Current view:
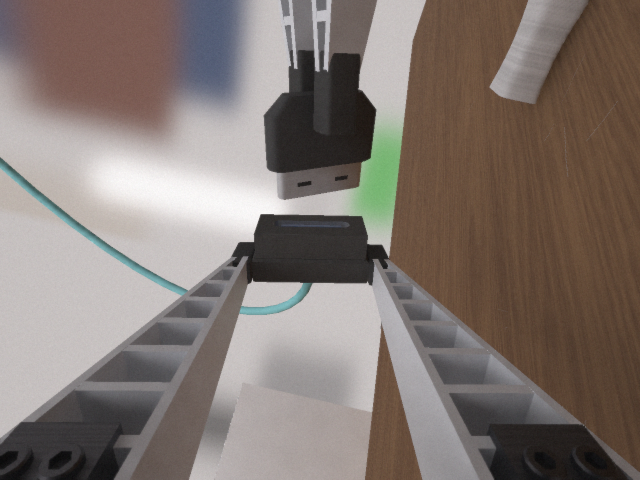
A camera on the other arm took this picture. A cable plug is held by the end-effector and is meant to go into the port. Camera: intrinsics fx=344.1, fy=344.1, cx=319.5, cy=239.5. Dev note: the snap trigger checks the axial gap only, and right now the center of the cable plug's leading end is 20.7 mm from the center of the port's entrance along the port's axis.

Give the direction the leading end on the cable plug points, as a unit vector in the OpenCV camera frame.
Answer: [-0.03, 0.83, 0.56]

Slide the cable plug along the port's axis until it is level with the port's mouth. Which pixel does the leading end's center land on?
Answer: [318, 239]

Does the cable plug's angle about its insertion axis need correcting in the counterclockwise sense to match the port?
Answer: No.

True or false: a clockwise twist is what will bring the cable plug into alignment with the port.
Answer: True

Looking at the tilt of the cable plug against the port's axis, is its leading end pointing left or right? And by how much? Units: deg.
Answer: 0.2 degrees left

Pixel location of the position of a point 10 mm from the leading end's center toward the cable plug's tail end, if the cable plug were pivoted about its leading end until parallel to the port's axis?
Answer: [320, 164]

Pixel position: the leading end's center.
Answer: [319, 190]

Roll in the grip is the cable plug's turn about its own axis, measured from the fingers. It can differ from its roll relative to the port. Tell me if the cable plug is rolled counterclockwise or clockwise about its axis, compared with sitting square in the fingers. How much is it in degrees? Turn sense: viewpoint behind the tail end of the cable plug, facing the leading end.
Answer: 4.6 degrees clockwise

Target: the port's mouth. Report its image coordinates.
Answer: [311, 224]

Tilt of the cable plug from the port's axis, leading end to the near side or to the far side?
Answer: far side

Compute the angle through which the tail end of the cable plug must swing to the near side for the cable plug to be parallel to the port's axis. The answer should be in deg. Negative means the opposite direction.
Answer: -5.6

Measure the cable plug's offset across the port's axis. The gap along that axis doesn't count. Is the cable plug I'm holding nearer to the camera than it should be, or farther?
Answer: It's nearer than it should be.

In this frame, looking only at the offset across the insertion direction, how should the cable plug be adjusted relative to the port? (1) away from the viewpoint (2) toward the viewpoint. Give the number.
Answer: 1

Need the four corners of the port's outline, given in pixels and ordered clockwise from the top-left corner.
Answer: [274, 220], [348, 221], [349, 227], [273, 226]

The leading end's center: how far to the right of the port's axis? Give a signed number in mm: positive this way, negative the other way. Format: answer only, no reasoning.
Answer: +3.1

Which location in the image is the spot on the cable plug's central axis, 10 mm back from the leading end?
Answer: [320, 165]

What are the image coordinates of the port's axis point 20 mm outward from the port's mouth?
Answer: [312, 179]
